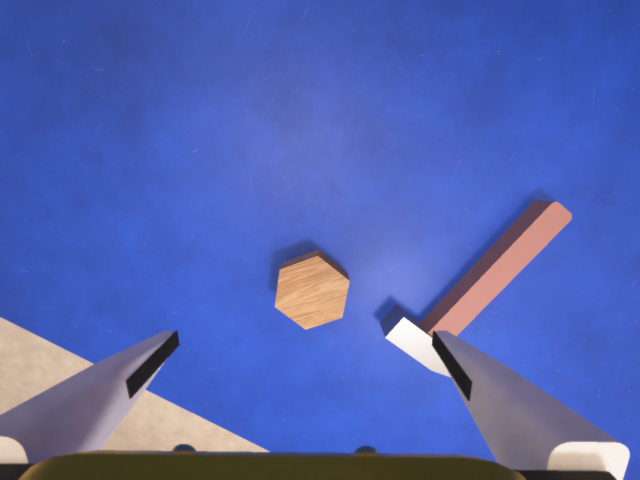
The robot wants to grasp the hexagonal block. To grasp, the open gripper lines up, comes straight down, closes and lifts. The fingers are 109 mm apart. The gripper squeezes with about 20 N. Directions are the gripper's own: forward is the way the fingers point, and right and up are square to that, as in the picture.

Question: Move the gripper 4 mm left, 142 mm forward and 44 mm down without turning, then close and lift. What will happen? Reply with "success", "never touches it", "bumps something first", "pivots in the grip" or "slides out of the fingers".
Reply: success

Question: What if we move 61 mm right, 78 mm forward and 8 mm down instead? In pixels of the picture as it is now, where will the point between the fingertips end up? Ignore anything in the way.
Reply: (397, 284)

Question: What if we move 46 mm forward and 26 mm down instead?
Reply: (311, 331)
